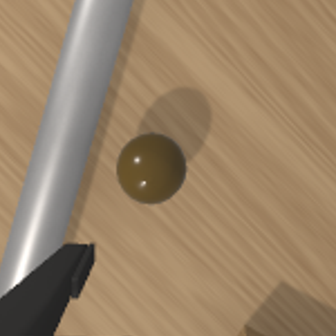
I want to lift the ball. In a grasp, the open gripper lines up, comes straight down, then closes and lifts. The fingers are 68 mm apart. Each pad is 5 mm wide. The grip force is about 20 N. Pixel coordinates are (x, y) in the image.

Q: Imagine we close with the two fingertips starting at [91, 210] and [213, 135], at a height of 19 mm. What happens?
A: It's held firmly, and lifts cleanly.
